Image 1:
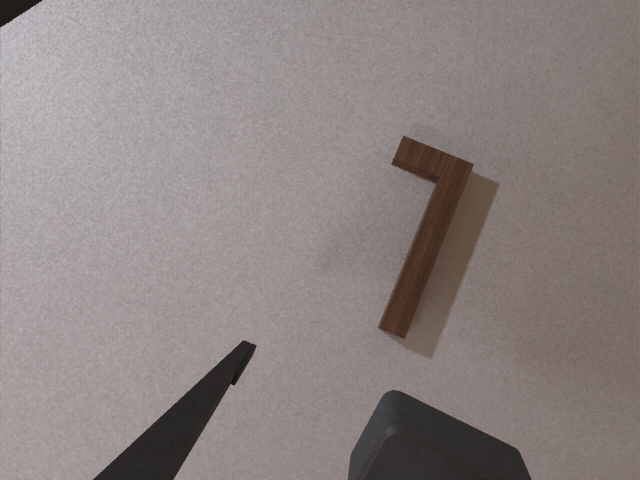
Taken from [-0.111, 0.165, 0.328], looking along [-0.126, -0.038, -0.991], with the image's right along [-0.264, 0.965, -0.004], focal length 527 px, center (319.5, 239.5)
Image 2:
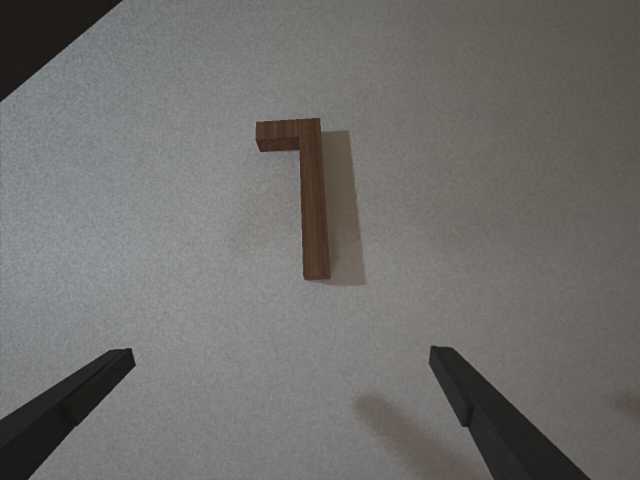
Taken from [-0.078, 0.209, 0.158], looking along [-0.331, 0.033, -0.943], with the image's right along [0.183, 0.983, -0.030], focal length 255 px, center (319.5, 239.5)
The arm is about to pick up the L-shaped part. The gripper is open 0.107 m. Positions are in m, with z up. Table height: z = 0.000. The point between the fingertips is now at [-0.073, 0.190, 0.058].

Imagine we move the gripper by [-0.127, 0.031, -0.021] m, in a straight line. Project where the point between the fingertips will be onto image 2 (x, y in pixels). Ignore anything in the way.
[309, 117]

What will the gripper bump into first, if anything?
Nothing

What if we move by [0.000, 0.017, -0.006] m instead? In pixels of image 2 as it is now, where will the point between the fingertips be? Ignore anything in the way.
[325, 345]

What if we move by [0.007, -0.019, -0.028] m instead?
[251, 372]

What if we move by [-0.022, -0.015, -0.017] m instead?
[246, 306]

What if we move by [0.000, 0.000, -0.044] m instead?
[294, 347]
